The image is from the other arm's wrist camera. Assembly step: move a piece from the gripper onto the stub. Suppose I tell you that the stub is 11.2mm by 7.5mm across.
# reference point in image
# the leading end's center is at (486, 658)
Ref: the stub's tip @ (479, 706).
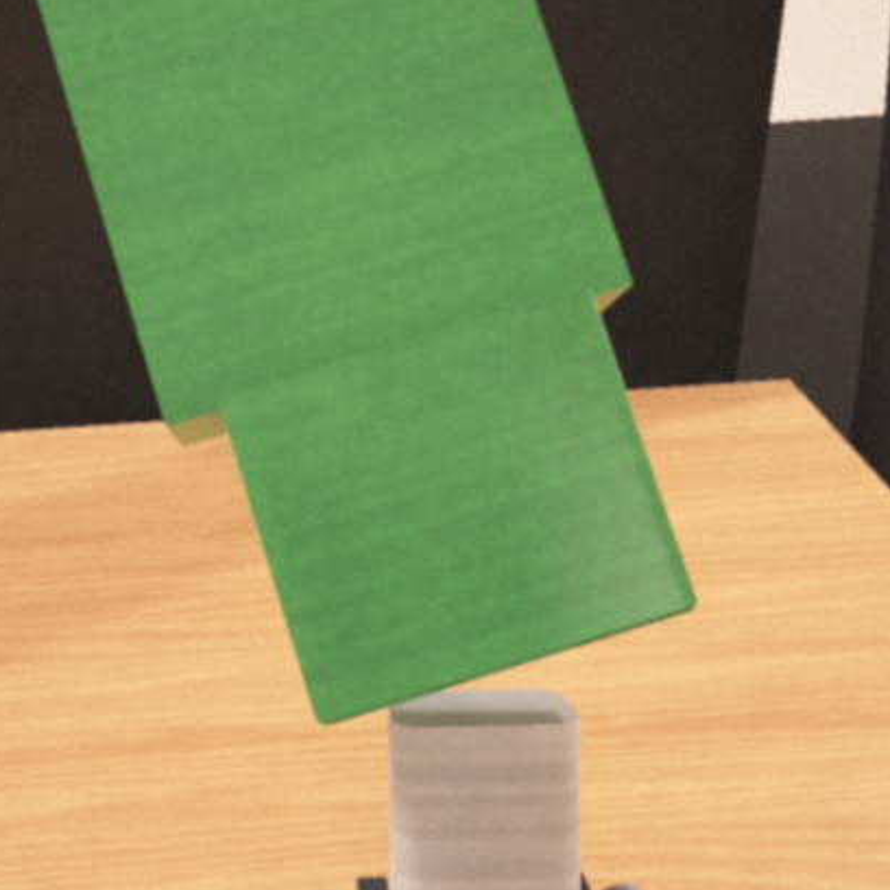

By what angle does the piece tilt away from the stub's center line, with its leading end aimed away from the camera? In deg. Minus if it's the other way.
-9
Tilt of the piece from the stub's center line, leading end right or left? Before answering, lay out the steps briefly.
Leading end at (486, 658)
30 mm back along its center line: (320, 143)
If it were straight, that would be at (479, 86)
The difference has a component of 165.1 px left
At about 18.61 px/mm, that's 165.1 / 18.61 = 8.9 mm
Its rear end leans asin(8.9 / 30) = 17° that way, so its leading end points right
Answer: right
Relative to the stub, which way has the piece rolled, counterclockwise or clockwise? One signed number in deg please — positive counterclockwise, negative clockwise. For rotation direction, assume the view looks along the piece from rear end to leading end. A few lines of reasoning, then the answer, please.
Across its leading end, its midline runs from (314, 712) to (656, 604)
Matched to the stub, that would run from (314, 711) to (658, 604)
So it's rolled about 2° counterclockwise
Answer: 2
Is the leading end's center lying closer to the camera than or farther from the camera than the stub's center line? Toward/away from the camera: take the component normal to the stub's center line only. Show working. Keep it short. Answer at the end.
Leading end at (486, 658), stub at (479, 706)
Gap along the axis ≈ 5.4 mm
Pushed straight on, it lands at (487, 755)
Its miss has a component of 48.5 px closer to the camera
Scale that way ≈ 5.52 px/mm
Offset = 48.5 / 5.52 = 8.8 mm
Answer: closer
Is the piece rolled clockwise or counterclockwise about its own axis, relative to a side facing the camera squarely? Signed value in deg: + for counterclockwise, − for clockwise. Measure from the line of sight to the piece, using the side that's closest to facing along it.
8
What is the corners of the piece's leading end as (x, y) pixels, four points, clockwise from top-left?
(312, 698), (616, 602), (707, 607), (317, 730)
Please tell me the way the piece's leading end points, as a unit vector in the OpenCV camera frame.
[0.30, 0.95, -0.10]
